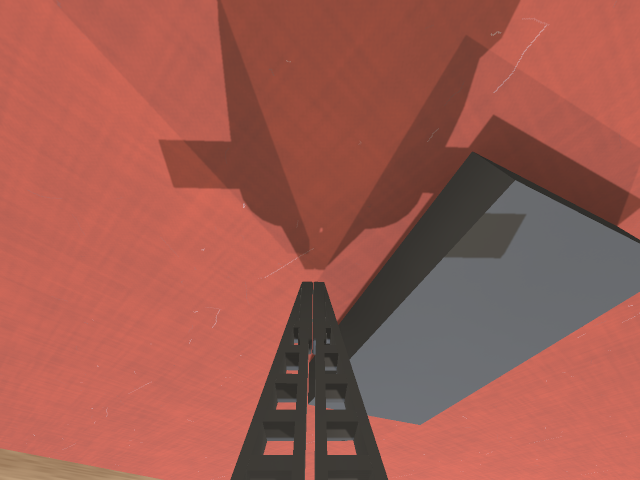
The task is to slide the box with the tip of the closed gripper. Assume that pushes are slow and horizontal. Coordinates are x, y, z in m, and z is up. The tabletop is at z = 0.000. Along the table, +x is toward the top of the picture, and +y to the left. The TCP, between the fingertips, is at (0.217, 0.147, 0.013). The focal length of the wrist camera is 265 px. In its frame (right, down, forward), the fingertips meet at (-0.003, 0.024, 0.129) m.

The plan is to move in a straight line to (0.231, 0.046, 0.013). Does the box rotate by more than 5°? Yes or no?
Yes

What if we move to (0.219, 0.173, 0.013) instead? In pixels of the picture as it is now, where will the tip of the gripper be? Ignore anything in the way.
(257, 286)
